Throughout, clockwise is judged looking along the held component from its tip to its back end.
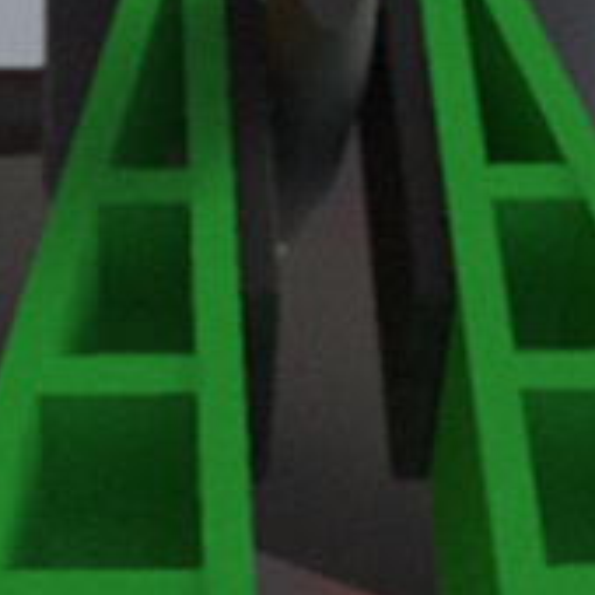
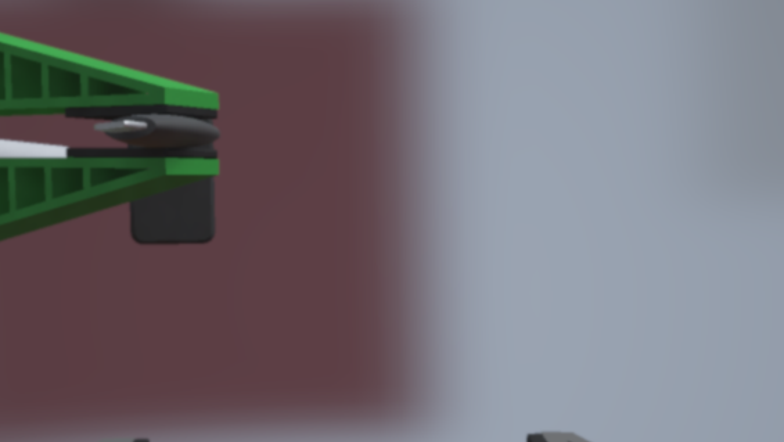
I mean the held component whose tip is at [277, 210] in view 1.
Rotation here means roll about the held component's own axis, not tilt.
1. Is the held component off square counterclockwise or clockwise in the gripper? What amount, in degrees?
6.1 deg counterclockwise
